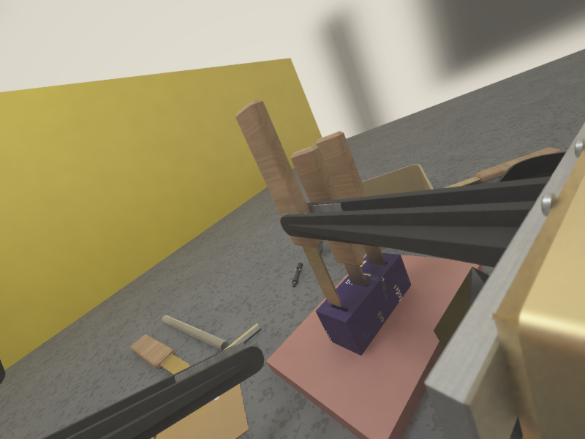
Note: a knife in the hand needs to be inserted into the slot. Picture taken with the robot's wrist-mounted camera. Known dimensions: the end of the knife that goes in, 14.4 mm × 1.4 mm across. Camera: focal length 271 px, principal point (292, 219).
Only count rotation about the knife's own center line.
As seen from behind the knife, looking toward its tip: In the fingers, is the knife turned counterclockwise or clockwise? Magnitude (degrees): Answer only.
0°
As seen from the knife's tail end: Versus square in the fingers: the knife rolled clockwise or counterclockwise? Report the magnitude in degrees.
0°
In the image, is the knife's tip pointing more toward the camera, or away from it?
Away
